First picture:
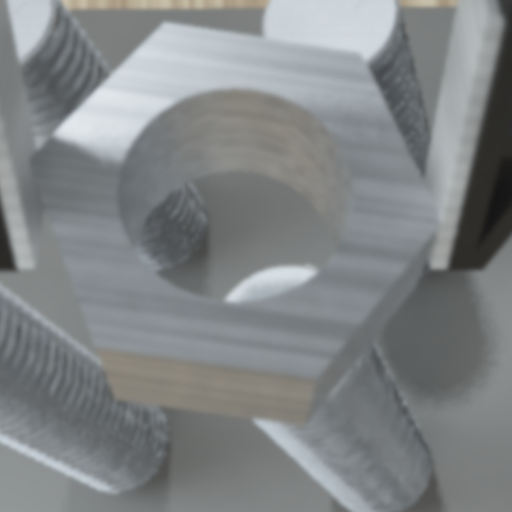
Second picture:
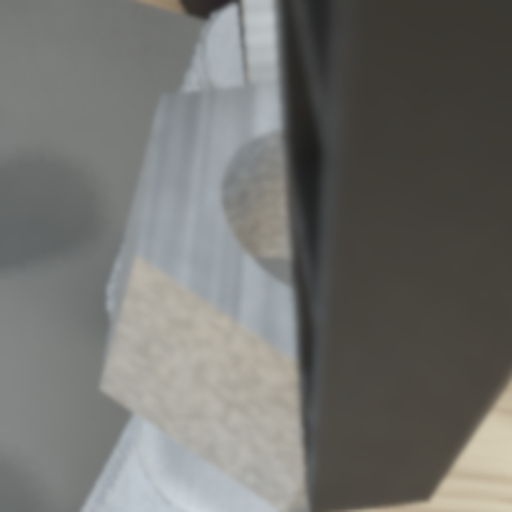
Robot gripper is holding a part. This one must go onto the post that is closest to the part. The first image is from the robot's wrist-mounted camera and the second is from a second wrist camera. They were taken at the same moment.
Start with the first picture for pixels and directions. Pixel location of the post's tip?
(283, 336)

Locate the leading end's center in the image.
(236, 261)

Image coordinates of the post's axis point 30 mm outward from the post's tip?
(226, 260)

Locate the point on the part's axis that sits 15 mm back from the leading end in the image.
(236, 211)

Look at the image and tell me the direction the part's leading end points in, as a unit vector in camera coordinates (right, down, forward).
[-0.07, 0.37, 0.93]

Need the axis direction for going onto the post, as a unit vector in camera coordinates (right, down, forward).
[0.20, 0.37, 0.91]

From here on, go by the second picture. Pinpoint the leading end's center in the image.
(289, 341)

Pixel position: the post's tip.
(226, 434)

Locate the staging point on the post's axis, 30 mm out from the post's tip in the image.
(292, 347)

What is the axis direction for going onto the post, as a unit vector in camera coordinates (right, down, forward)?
[-0.37, 0.40, 0.84]

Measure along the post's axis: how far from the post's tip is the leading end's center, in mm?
29 mm

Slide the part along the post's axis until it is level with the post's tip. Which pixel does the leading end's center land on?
(226, 427)

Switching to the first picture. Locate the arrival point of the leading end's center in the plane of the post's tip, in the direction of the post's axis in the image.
(289, 335)

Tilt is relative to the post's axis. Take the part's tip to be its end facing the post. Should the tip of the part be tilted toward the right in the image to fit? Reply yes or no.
yes

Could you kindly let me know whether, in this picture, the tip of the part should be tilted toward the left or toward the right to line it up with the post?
The tip should be tilted toward the right.

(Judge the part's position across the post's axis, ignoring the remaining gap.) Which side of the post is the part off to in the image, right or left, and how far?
Right, 1 mm

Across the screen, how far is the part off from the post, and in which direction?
1 mm to the right

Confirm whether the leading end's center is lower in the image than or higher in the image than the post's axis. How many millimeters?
0 mm

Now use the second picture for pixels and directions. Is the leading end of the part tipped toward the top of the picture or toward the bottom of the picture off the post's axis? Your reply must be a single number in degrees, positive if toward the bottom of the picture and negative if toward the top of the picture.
16

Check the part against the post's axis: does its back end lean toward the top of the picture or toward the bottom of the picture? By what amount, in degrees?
16 deg up
